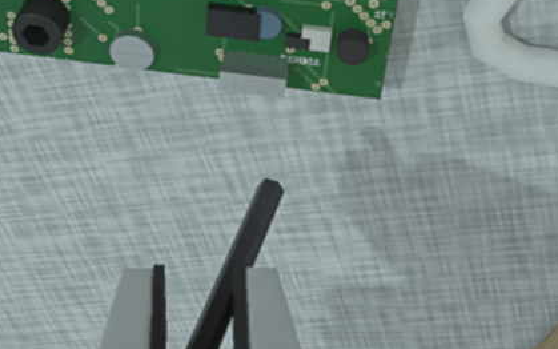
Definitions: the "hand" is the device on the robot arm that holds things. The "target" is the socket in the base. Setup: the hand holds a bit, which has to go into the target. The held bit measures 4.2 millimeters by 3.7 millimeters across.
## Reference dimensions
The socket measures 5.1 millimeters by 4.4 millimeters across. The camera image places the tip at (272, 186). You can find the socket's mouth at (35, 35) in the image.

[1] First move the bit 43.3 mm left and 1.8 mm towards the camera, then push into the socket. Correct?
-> No. Swing the bit's rear end 11.6° right and 3.0° towards the camera, pivoting on its tip. Then make that move, and push it straight in.
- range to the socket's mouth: 16.7 cm
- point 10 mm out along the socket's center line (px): (17, 74)
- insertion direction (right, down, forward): [0.15, -0.56, 0.81]
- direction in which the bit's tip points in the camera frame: [0.36, -0.53, 0.77]
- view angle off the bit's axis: 48.5°
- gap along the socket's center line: 16.3 mm
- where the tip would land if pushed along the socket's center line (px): (281, 115)
